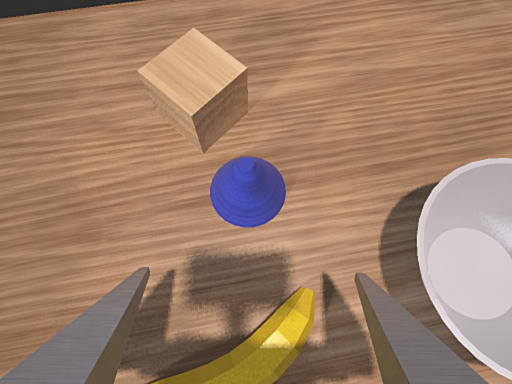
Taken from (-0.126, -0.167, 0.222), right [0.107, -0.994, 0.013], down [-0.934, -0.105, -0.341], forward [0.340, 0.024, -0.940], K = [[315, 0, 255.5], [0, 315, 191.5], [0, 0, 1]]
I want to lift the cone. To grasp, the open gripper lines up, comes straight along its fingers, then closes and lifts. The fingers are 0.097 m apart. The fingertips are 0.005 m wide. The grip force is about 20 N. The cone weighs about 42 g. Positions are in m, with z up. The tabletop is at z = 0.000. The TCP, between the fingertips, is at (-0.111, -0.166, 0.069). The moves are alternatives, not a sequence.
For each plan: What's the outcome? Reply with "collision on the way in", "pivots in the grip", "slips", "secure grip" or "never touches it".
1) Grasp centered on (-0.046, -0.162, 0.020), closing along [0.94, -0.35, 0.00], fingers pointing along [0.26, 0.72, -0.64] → slips
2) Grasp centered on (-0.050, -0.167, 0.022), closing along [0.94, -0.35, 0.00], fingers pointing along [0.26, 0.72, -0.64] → slips
